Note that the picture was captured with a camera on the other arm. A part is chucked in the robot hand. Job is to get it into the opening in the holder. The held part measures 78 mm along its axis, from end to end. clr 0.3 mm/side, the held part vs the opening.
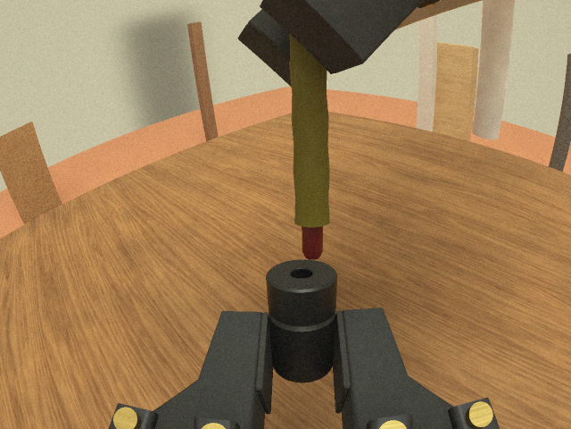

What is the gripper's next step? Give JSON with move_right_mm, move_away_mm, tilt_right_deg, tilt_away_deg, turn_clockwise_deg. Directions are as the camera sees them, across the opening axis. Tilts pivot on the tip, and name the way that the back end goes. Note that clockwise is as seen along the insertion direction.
{"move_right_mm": -2.1, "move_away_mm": 0.8, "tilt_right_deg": 0, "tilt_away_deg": 0, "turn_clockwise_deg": 0}
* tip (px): (312, 256)
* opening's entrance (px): (301, 272)
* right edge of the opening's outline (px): (312, 272)
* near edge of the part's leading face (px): (312, 259)
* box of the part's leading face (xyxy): [305, 254, 319, 259]
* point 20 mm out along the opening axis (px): (298, 166)
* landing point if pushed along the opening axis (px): (312, 274)
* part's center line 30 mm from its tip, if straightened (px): (308, 85)
